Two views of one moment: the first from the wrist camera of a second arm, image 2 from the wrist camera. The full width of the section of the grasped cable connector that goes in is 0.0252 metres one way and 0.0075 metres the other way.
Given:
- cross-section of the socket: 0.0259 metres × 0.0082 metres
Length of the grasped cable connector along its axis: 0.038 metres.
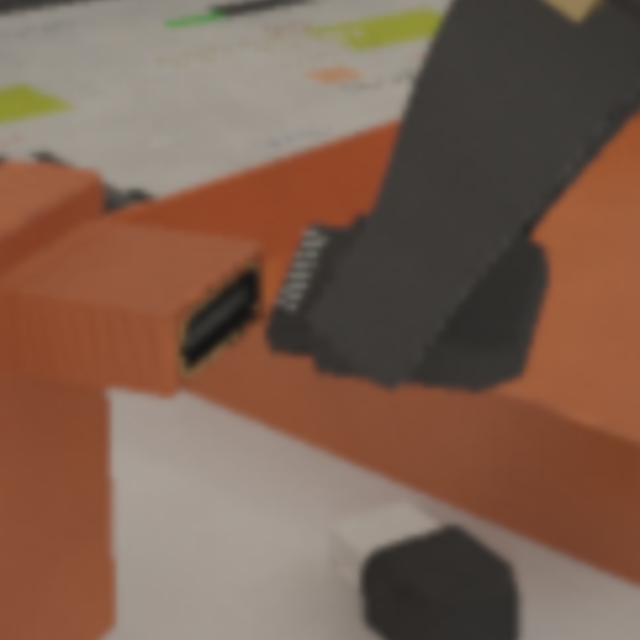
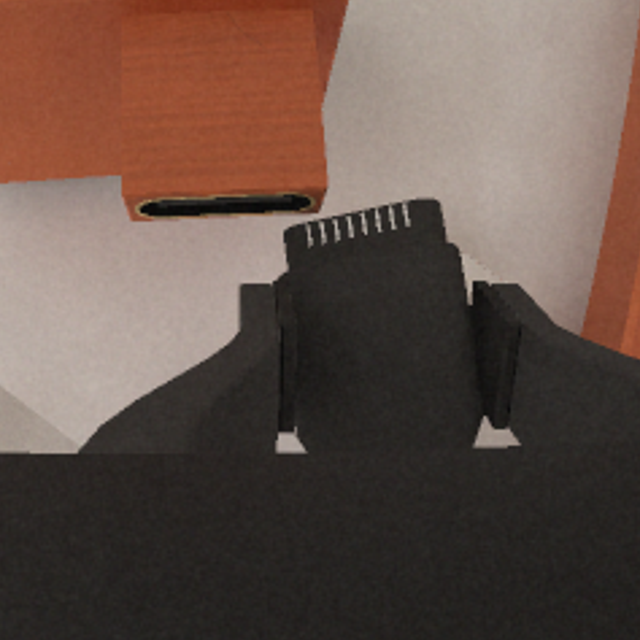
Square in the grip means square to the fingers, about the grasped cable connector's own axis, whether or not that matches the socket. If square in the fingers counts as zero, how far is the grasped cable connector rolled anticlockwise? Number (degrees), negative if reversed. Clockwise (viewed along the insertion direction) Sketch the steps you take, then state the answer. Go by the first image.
Across its tip, its midline runs from (287, 268) to (295, 304)
Square in the fingers, that would run from (290, 263) to (292, 309)
So it's rolled about 22° anticlockwise
Answer: 22
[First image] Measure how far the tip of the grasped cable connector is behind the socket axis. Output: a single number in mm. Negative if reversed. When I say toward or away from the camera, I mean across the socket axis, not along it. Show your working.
The first image: tip at (291, 286), socket at (221, 317)
The second image: tip at (360, 217), socket at (225, 205)
Let g be the gap along the axis, d the offset away from the first image's camera, and s the offset downward in the first image
s ≈ -6.0 mm
In the first image it looks 9.9 mm out along the axis: 0.91 g + 0.41 d = 9.9
In the second image it looks 20.8 mm across the axis (right is positive): 0.91 d - 0.42 s = 20.8
Solving: g = 1.8 mm, d = 20.1 mm
Answer: 20.1
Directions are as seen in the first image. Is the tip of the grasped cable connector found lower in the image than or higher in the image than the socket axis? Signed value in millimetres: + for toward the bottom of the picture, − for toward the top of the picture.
-6.0
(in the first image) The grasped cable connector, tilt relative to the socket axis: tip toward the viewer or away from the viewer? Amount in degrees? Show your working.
If it were straight, the grasped cable connector would be seen about 68° from end-on
It's seen about 71° from end-on
Its tail end leans 71 - 68 = 3° away from the viewer, so its tip points toward the viewer
Answer: 3 degrees toward
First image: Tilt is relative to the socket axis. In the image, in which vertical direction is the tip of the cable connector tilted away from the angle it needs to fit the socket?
Down
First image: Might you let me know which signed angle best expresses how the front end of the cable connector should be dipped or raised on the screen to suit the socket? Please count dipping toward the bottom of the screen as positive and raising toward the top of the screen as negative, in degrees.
-2°
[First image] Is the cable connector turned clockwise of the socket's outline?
No.
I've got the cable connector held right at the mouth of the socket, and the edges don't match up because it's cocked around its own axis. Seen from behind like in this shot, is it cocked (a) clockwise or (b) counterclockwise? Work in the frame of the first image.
b
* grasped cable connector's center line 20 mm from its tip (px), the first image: (416, 299)
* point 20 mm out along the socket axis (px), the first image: (350, 337)
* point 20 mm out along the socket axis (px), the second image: (231, 337)
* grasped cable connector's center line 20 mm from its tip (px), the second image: (380, 344)
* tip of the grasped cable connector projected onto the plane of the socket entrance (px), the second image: (359, 206)
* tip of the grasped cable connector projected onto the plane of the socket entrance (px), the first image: (281, 284)
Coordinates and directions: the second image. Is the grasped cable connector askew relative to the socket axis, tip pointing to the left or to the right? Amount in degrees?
4 degrees left
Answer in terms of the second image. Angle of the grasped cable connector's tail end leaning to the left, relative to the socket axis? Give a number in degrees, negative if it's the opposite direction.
-4
